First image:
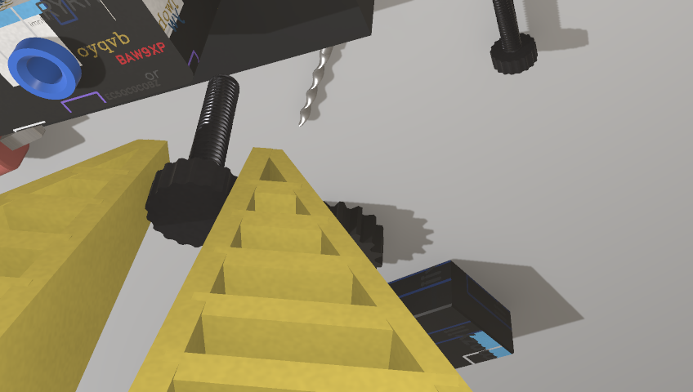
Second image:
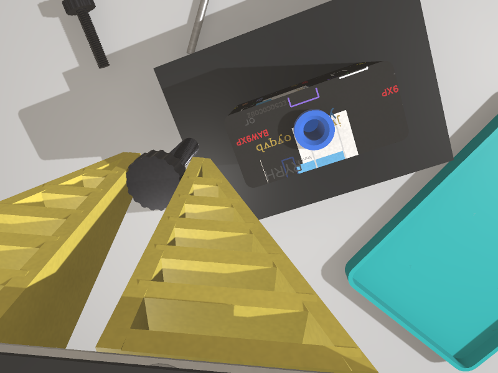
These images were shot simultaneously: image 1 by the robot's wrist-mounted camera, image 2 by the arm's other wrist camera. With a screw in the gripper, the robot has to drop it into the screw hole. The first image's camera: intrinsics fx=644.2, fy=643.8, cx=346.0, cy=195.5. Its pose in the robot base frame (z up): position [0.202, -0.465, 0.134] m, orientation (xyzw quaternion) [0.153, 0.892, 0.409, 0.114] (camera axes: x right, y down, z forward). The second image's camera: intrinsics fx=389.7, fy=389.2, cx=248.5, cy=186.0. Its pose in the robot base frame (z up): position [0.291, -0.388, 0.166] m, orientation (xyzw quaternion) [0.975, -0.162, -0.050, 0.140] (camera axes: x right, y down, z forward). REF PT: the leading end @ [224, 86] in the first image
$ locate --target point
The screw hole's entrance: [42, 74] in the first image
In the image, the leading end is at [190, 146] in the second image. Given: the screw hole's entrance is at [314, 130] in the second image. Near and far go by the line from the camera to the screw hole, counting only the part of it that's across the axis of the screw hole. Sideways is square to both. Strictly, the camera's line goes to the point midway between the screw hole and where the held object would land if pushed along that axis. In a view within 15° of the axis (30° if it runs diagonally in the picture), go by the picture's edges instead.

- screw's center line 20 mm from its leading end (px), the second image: [170, 166]
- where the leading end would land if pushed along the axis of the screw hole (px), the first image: [231, 61]
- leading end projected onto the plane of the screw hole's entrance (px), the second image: [194, 142]
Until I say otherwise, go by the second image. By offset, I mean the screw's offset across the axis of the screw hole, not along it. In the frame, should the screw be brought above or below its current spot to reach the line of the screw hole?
Above
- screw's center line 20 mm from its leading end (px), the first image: [207, 157]
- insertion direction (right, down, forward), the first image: [0.08, -0.77, 0.64]
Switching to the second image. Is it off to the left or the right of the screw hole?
left
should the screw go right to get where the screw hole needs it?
yes
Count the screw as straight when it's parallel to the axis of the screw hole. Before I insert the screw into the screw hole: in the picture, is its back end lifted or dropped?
Dropped
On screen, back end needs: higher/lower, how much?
Higher, 5°
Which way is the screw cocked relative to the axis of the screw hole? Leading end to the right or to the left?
right
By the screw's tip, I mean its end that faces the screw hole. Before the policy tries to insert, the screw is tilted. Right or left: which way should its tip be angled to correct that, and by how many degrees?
Left, 4 degrees
